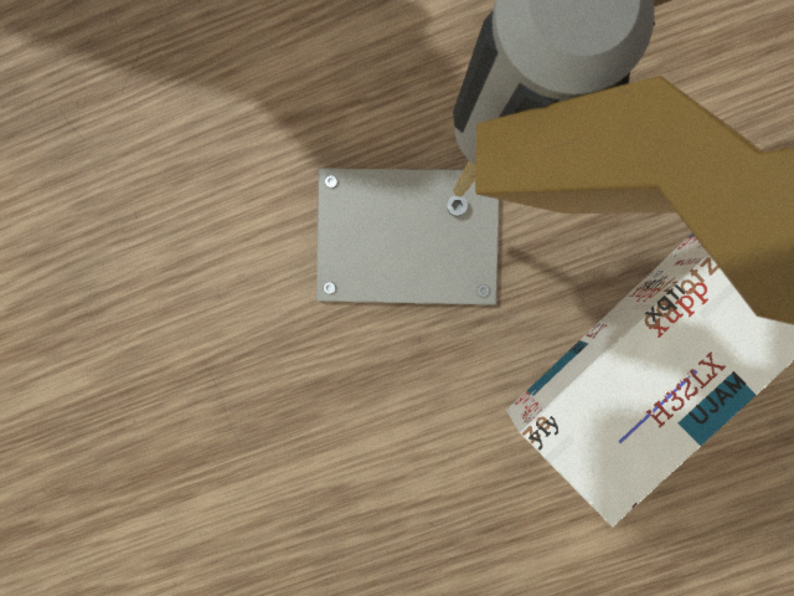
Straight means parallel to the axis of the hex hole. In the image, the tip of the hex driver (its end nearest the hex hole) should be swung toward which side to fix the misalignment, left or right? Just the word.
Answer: right

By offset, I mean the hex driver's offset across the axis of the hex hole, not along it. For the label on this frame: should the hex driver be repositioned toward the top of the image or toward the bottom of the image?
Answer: Top

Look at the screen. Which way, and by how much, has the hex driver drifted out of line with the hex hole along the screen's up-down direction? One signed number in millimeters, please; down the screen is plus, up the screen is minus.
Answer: +2.0 mm

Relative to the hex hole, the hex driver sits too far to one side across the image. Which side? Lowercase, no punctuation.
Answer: left

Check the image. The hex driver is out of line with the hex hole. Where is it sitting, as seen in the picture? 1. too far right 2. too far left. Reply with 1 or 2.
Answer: 2

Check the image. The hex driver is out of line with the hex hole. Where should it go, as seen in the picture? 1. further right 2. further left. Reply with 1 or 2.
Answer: 1
